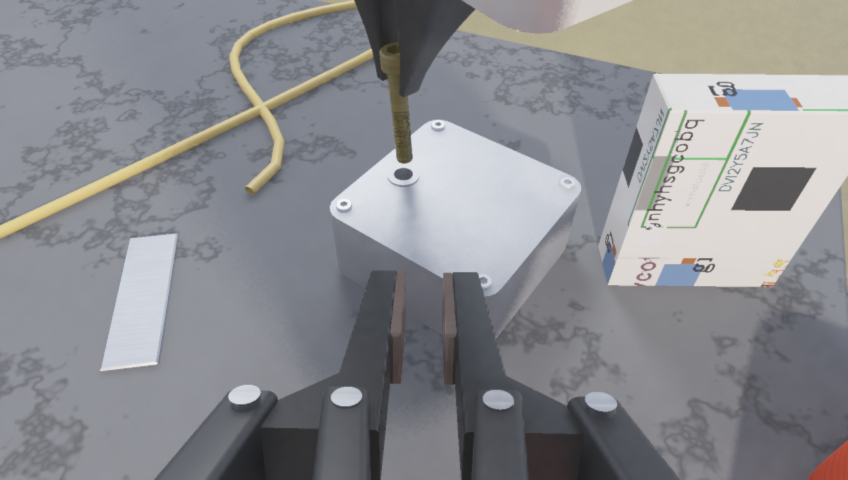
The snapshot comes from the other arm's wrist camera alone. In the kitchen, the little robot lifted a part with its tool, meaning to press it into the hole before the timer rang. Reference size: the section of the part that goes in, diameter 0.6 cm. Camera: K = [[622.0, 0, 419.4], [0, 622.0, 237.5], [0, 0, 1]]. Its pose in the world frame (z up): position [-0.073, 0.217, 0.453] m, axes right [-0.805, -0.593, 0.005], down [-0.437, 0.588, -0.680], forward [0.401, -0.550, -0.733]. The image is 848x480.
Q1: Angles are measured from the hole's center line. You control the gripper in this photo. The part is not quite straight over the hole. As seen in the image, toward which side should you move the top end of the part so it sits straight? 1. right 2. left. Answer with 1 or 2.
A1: 1
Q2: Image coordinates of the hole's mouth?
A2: (403, 174)
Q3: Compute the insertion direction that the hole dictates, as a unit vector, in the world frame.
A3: [0.00, 0.00, -1.00]
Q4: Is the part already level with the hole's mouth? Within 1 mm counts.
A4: No
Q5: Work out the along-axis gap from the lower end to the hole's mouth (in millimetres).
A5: 7.3
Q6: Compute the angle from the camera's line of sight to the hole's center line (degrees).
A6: 49
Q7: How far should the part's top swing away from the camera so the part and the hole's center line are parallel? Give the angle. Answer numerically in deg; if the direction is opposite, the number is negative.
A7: -1
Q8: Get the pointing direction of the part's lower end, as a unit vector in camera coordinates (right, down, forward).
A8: [0.06, 0.69, 0.73]
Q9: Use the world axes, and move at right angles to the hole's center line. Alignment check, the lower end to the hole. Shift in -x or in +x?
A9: +x
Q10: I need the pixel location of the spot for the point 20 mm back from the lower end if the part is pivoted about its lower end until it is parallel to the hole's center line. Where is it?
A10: (403, 111)
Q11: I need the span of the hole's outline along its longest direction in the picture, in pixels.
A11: 20
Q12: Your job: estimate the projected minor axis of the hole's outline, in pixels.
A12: 13
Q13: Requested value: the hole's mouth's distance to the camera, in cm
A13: 22.5 cm
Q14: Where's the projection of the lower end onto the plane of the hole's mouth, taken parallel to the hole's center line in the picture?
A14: (405, 174)
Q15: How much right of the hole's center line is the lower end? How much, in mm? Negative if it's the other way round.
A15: +0.6
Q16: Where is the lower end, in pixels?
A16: (404, 158)
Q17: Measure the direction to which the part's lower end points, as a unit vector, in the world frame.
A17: [-0.05, -0.03, -1.00]
